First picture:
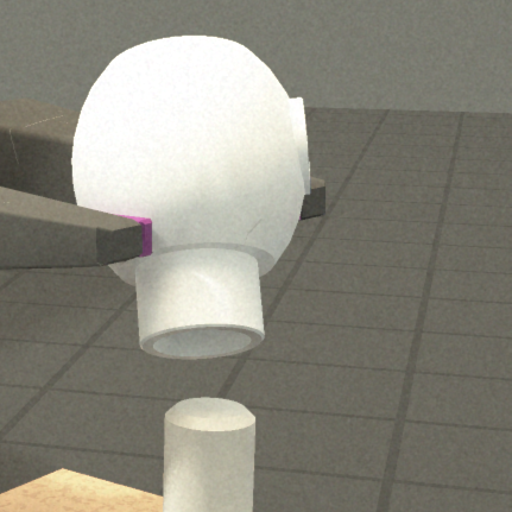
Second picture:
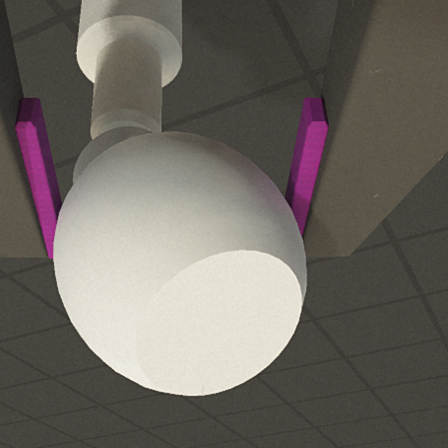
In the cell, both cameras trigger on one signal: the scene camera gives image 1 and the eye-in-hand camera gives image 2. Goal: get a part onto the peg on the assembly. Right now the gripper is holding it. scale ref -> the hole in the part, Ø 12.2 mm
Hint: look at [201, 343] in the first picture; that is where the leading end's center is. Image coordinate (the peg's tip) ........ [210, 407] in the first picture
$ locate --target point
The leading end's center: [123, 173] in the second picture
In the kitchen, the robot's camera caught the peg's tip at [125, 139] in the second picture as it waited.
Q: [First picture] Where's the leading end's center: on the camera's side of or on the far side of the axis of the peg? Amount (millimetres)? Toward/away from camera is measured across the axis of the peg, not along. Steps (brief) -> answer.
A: The first picture: leading end at [201, 343], peg at [210, 407]
The second picture: leading end at [123, 173], peg at [125, 139]
Let g be the gap along the axis, d the offset away from the first picture's camera, and s the offset to the right in the first picture
s ≈ -1.2 mm
In the first picture it looks 8.0 mm out along the axis: 0.96 g + 0.3 d = 8.0
In the second picture it looks -0.1 mm across the axis (right is positive): 0.74 d + 0.67 s = -0.1
Solving: g = 8.0 mm, d = 1.0 mm
Final answer: Far side, 1.0 mm

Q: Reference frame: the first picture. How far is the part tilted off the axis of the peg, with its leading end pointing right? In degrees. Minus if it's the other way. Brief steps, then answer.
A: Leading end at [201, 343]
30 mm back along its center line: [184, 123]
If it were straight, that would be at [208, 104]
The difference has a component of 24.4 px left
At about 8.0 px/mm, that's 24.4 / 8.0 = 3.0 mm
Its back end leans asin(3.0 / 30) = 6° that way, so its leading end points right
Final answer: 6

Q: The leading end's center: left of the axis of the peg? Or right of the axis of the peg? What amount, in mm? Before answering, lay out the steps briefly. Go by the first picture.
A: Leading end at [201, 343], peg at [210, 407]
Gap along the axis ≈ 8.1 mm
Pushed straight on, it lands at [200, 405]
Its miss has a component of 10.0 px left
Scale that way ≈ 8.05 px/mm
Offset = 10.0 / 8.05 = 1.2 mm
Final answer: Left, 1.2 mm

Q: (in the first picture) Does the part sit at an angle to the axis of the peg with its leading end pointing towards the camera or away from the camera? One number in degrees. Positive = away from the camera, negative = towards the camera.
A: -30
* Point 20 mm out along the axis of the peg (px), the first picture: [214, 252]
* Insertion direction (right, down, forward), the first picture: [0.01, 0.98, 0.20]
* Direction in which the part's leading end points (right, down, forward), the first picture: [0.02, 0.94, -0.33]
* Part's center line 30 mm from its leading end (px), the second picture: [195, 286]
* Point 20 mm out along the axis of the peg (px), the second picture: [120, 246]
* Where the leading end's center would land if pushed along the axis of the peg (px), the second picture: [125, 132]

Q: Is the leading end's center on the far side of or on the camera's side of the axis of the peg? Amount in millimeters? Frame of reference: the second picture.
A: Camera's side, 1.6 mm

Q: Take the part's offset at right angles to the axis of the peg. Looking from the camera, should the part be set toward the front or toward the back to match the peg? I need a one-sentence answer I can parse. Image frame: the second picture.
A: It should be set toward the back.
